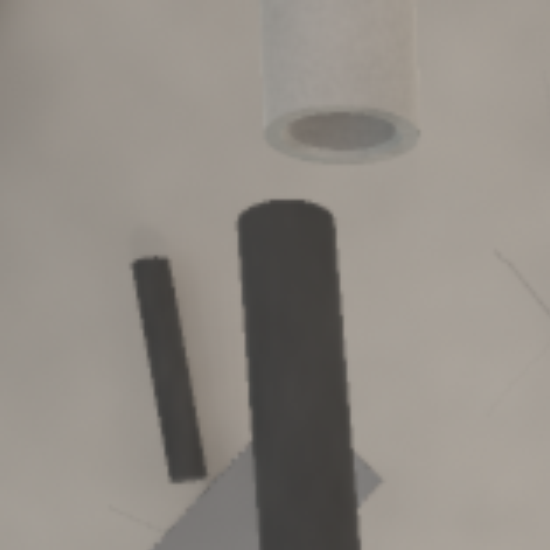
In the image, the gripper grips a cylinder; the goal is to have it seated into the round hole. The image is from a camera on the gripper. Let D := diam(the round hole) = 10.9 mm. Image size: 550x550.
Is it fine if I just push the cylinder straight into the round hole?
No. Swing the cylinder's back end 2.4 degrees to the left and 9.4 degrees further from the camera, pivoting on its tip. Move the cylinder 5.8 mm to the right and 6.6 mm further from the camera. Then guide it straight in.

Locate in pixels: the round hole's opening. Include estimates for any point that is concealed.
[342, 136]

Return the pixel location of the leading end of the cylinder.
[286, 223]

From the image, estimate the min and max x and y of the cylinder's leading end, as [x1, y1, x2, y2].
[236, 199, 334, 245]

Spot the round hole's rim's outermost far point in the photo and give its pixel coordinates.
[341, 156]

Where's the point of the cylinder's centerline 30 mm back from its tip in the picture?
[308, 528]

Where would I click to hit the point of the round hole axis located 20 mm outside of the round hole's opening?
[348, 336]

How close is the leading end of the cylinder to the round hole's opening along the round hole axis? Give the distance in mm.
10.7 mm

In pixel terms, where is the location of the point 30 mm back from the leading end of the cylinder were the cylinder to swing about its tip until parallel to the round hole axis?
[296, 537]

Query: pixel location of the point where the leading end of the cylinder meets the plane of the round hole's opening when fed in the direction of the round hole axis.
[282, 109]
